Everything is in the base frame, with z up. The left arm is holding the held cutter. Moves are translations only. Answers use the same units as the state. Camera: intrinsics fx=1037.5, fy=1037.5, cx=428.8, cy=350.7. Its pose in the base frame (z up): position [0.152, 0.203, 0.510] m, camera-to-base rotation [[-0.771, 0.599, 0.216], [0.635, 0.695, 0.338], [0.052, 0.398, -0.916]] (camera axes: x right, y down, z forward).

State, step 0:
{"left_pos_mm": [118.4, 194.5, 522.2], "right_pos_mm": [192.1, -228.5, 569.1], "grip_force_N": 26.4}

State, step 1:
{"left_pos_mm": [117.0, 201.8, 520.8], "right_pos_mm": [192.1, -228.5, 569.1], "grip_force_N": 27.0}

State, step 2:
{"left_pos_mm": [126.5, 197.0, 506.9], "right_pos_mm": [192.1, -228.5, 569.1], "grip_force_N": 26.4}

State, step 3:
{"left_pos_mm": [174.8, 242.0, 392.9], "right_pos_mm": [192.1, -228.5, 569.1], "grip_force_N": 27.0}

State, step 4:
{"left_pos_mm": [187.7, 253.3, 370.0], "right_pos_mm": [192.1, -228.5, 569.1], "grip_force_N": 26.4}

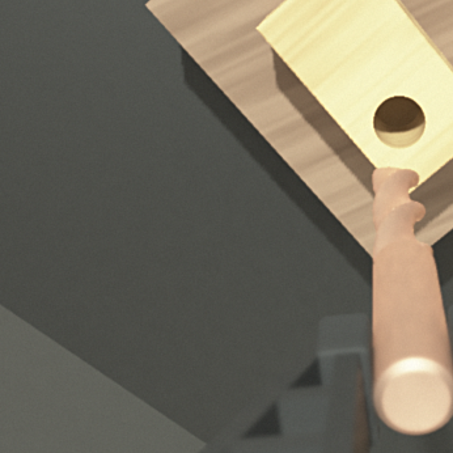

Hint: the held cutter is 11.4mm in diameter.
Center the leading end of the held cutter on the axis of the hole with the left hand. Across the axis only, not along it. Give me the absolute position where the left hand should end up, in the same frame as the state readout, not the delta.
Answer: [182.6, 250.1, 370.0]
